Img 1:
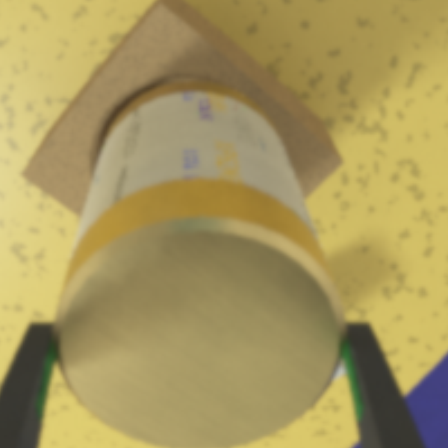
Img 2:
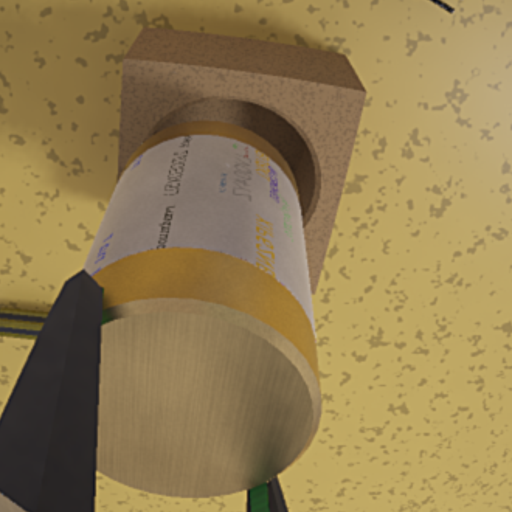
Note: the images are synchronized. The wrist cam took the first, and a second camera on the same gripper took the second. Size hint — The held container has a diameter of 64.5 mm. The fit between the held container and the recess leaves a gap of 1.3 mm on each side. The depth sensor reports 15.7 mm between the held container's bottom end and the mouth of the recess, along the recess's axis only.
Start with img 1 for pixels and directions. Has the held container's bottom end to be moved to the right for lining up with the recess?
no
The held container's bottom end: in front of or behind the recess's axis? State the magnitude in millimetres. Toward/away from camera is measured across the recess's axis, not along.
6 mm in front
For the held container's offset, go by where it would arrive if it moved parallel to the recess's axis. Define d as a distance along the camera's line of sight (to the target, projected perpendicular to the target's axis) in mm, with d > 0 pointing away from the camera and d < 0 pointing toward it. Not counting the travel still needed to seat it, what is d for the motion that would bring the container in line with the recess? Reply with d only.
6
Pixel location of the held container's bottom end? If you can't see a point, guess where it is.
(192, 167)
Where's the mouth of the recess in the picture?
(183, 164)
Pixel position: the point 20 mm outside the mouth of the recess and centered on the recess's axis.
(182, 186)
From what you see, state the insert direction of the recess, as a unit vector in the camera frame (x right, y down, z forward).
[0.00, -0.58, 0.82]
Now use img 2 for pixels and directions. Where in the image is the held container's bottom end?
(207, 202)
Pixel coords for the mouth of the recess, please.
(227, 184)
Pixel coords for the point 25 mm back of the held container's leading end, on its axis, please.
(203, 237)
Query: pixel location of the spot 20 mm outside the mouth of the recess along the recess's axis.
(226, 209)
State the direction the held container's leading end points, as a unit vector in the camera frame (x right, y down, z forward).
[0.09, -0.68, 0.73]
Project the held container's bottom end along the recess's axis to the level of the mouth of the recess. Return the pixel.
(209, 183)
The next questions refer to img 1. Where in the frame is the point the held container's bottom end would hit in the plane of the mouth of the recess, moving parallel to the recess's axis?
(193, 151)
